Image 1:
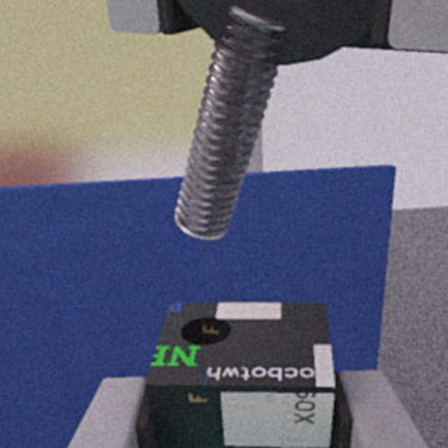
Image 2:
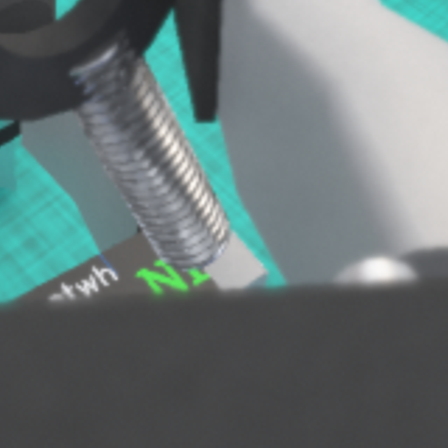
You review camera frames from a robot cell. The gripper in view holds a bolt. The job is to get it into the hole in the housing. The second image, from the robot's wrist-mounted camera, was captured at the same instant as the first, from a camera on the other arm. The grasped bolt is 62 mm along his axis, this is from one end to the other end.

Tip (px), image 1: (201, 224)
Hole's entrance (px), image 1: (205, 330)
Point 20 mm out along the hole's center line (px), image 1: (197, 236)
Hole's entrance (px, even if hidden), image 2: (182, 335)
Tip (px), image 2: (194, 238)
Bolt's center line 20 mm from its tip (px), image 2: (133, 129)
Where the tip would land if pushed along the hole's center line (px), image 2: (189, 349)
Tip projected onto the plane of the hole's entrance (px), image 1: (209, 324)
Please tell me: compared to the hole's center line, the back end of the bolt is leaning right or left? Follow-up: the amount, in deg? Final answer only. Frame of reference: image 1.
17° right
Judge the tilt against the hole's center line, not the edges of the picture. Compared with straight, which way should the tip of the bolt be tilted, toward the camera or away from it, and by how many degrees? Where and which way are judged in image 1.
Toward the camera, 13°
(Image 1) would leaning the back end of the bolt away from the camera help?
yes
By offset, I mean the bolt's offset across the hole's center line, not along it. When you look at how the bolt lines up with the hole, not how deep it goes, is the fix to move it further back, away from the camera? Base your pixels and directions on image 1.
No
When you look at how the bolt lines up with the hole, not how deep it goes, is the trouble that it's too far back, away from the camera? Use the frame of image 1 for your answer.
Yes
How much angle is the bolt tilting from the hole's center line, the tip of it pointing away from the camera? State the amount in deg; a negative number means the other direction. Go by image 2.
4
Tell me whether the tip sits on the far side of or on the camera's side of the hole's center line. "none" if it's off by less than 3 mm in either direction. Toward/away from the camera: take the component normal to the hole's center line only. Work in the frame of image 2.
none
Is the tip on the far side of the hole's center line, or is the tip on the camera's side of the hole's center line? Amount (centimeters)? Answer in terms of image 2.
0.20 cm to the camera's side
